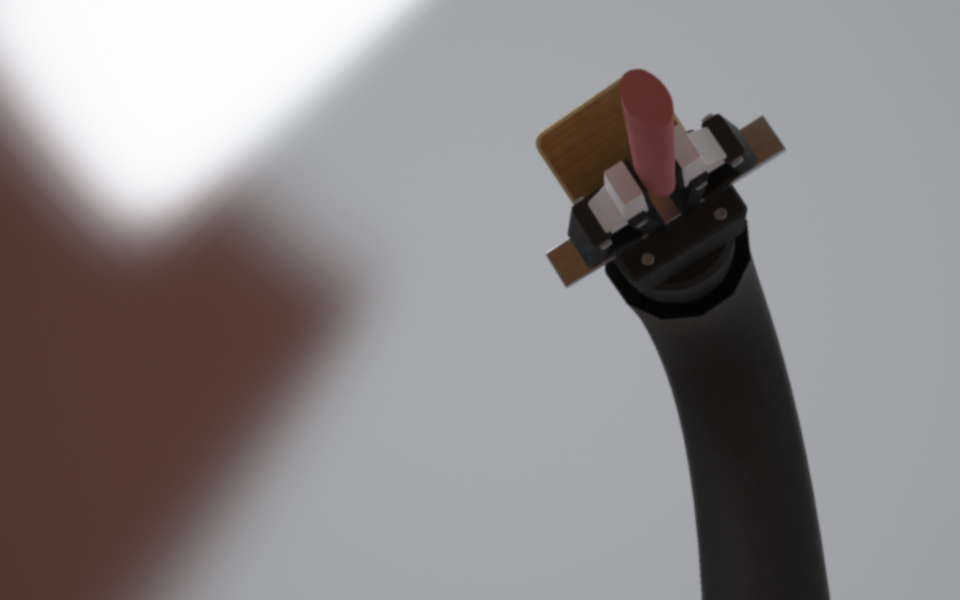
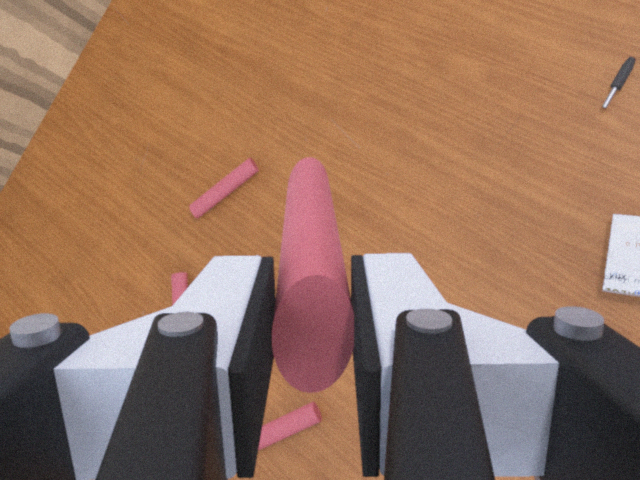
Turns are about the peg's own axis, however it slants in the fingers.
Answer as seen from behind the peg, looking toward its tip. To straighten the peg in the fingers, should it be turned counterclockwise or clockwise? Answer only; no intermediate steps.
counterclockwise
